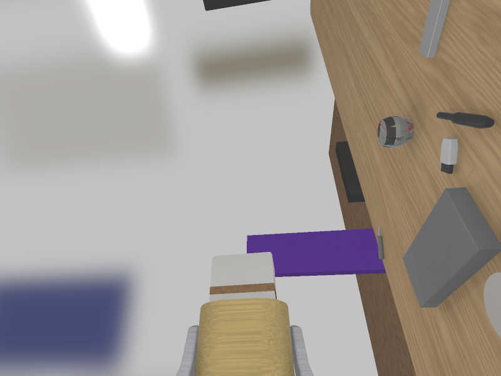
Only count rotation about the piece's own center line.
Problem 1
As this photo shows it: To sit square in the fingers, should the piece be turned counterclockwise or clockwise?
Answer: Clockwise

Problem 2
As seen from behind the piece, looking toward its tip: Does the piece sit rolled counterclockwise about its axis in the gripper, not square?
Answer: Yes

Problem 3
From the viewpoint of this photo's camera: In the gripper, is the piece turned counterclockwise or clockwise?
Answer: Counterclockwise
